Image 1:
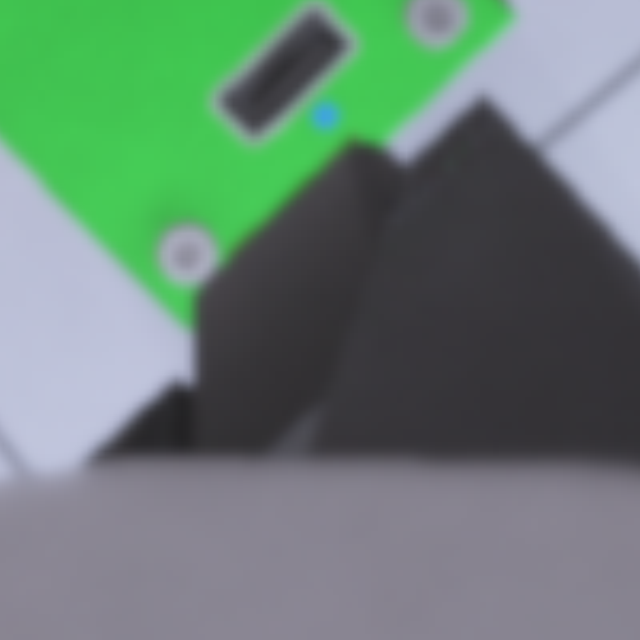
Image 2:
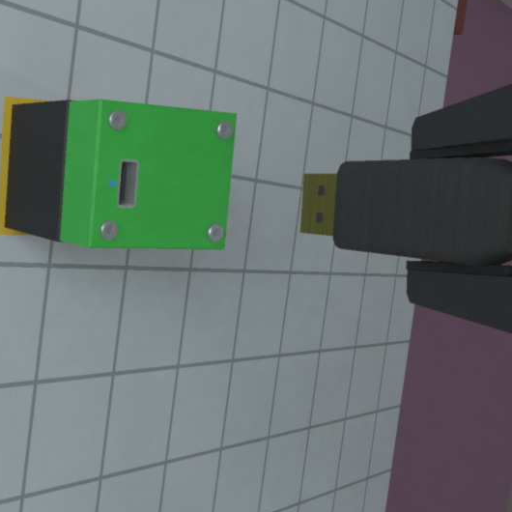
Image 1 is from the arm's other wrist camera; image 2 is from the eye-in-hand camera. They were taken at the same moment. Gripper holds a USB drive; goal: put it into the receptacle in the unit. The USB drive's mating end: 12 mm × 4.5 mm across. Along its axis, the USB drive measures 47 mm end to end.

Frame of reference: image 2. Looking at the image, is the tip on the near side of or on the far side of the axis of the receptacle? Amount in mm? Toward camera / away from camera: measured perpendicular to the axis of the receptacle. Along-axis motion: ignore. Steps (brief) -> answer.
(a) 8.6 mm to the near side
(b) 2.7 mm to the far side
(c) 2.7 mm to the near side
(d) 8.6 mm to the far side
Tip at [310, 203], receptacle at [127, 183]
Gap along the axis ≈ 73.4 mm
Pushed straight in, it lands at [119, 183]
Its miss has a component of 8.0 px to the near side
Scale that way ≈ 2.95 px/mm
Offset = 8.0 / 2.95 = 2.7 mm
Answer: c
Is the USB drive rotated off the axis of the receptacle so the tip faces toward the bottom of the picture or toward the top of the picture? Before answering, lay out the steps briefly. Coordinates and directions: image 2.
Tip at [310, 203]
30 mm back along its center line: [430, 209]
If it were straight, that would be at [443, 217]
The difference has a component of 7.0 px toward the top of the picture
At about 5.98 px/mm, that's 7.0 / 5.98 = 1.2 mm
Its back end leans asin(1.2 / 30) = 2° that way, so its tip points toward the bottom of the picture
Answer: Down
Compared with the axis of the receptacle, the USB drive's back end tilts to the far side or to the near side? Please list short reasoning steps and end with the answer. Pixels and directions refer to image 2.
Tip at [310, 203]
30 mm back along its center line: [430, 209]
If it were straight, that would be at [443, 217]
The difference has a component of 13.0 px to the near side
At about 4.08 px/mm, that's 13.0 / 4.08 = 3.2 mm
Its back end leans asin(3.2 / 30) = 6° that way, so its tip points to the far side
Answer: Near side
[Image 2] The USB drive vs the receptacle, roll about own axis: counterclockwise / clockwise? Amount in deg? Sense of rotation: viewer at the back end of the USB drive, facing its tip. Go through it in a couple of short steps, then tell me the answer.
Across its tip, its midline runs from [308, 233] to [312, 174]
Matched to the receptacle, that would run from [308, 233] to [312, 174]
So it's rolled about 0°
Answer: 0 degrees
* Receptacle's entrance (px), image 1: [284, 73]
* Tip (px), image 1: [312, 215]
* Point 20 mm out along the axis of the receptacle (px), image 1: [284, 97]
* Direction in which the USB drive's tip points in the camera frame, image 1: [-0.05, -0.29, 0.96]
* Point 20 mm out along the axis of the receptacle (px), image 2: [168, 188]
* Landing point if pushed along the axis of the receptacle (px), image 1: [305, 94]
